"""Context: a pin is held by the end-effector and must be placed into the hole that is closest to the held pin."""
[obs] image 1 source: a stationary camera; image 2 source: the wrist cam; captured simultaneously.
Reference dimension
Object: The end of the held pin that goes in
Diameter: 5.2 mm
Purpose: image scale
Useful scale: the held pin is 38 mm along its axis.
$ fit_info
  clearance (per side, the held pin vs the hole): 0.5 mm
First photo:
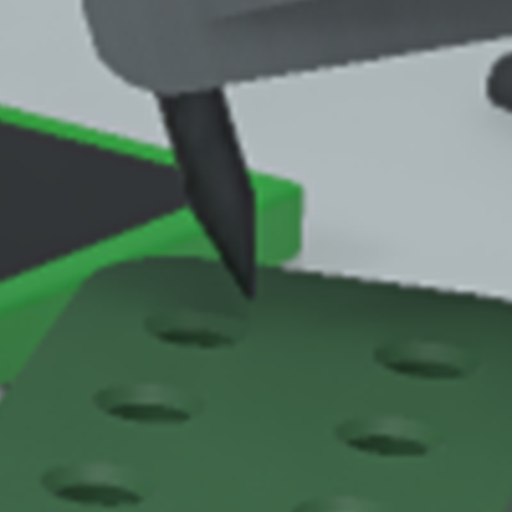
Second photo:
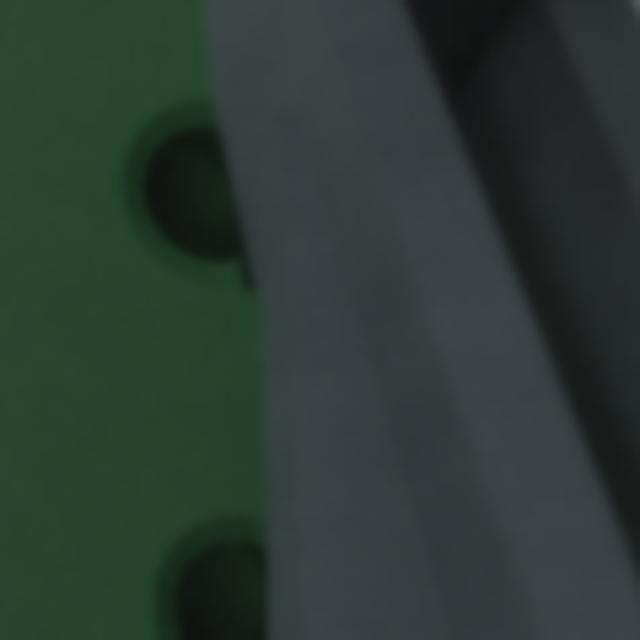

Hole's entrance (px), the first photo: (196, 328)
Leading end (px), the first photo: (252, 299)
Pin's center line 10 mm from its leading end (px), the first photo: (214, 173)
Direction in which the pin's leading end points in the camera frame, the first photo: [0.27, 0.92, 0.27]
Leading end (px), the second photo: (250, 283)
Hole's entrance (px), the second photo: (215, 193)
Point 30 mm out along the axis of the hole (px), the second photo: (371, 157)
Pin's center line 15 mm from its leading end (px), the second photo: (344, 134)
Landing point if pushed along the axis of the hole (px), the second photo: (238, 284)
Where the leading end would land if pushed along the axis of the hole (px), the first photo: (249, 333)
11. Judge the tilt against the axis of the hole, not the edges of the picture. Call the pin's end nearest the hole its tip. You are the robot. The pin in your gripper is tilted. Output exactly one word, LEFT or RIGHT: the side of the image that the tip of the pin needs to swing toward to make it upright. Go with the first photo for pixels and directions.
LEFT
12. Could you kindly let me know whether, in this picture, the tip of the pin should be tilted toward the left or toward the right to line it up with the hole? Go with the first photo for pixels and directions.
The tip should be tilted toward the left.
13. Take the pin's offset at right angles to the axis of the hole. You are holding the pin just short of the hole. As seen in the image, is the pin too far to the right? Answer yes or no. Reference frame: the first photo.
Yes
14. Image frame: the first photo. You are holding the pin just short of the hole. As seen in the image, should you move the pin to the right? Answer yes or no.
No
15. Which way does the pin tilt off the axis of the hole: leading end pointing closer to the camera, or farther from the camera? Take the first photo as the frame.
Closer
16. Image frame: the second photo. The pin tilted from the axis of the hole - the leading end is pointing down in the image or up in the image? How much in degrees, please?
22° down
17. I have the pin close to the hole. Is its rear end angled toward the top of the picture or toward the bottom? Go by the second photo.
Top
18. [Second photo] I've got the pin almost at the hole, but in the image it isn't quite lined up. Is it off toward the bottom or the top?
bottom
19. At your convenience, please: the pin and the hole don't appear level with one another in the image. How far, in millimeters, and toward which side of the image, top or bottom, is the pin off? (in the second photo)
Toward the bottom, 4 mm
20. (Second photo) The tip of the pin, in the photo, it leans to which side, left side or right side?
left
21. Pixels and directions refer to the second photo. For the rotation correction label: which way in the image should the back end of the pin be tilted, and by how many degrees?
Left, 7°
